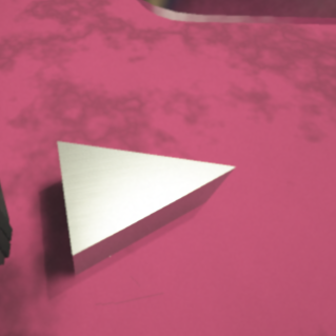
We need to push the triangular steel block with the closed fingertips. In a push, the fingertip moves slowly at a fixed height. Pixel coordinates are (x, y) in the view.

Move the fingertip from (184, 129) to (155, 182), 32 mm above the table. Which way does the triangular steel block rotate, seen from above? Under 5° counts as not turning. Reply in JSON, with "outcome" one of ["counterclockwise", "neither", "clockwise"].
{"outcome": "clockwise"}
